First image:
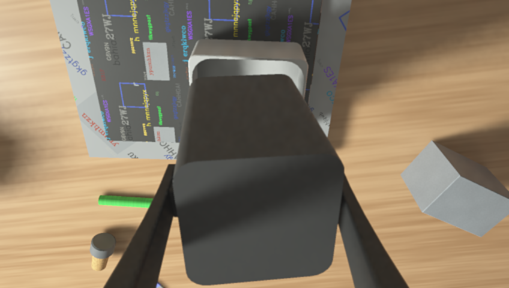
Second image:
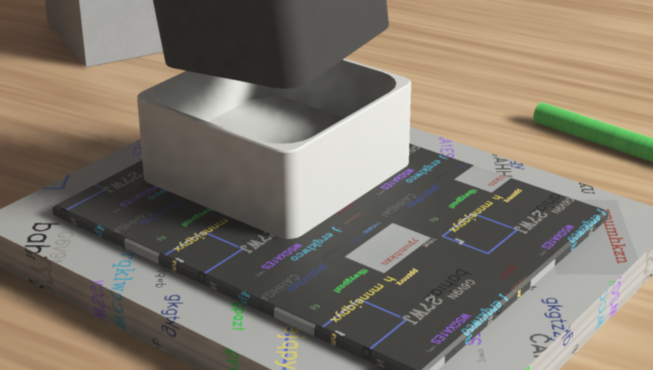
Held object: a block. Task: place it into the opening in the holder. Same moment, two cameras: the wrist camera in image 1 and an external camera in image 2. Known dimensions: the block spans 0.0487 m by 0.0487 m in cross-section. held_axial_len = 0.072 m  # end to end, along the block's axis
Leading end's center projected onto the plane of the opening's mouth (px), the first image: [243, 110]
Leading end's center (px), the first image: [243, 124]
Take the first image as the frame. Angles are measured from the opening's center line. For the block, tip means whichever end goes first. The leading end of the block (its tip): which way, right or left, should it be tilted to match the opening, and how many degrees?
Right, 5°
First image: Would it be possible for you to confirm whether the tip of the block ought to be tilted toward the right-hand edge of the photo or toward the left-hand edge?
It ought to be tilted toward the right-hand edge.
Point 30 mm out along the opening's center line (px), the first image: [246, 142]
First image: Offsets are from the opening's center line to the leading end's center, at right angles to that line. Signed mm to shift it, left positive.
-1.7 mm
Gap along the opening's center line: 14.3 mm
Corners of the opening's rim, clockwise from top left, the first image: [190, 57], [306, 61], [294, 156], [196, 153]
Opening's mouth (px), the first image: [247, 111]
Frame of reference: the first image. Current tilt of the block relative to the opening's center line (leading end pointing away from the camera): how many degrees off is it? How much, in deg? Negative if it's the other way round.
4
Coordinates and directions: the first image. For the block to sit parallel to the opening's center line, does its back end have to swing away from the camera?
Yes
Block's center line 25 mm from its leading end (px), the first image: [247, 149]
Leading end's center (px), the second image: [277, 42]
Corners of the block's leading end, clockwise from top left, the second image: [154, 64], [262, 1], [398, 21], [295, 92]
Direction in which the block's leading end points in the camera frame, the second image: [0.12, 0.87, 0.48]
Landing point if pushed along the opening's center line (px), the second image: [279, 89]
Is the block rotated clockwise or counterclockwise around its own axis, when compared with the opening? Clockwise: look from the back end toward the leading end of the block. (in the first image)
Counterclockwise
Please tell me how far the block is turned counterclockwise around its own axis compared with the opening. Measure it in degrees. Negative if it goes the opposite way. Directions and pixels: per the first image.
3
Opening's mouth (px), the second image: [275, 87]
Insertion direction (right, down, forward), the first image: [-0.01, -0.54, 0.84]
